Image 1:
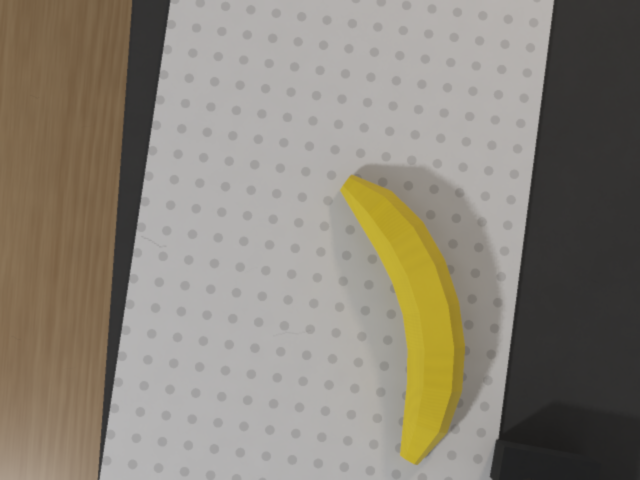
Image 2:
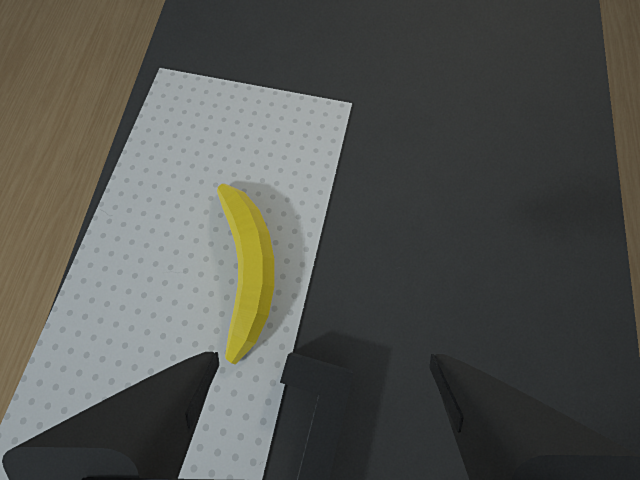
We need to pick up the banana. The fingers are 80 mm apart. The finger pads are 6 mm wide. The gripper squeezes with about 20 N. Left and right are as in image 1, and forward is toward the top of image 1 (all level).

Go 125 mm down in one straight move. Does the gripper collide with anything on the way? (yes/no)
no
